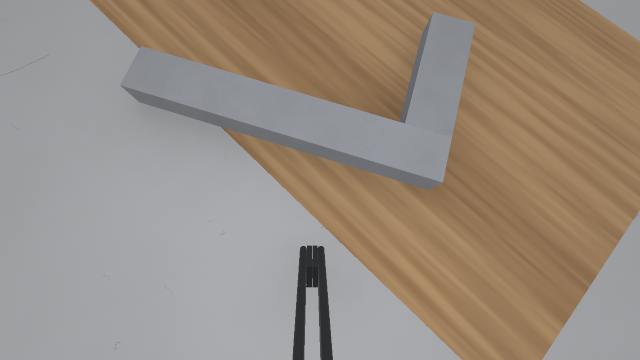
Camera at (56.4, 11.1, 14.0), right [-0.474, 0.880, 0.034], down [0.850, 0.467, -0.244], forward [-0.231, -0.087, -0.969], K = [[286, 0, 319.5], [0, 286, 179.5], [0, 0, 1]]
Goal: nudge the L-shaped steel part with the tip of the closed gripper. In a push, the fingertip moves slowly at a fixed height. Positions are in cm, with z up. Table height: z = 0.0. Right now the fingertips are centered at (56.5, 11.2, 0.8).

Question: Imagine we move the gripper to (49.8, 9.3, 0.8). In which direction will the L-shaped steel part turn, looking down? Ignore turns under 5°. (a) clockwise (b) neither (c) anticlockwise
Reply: c

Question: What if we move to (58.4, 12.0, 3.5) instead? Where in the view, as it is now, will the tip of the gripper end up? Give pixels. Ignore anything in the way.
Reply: (304, 320)

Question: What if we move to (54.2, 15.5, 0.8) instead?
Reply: (418, 255)
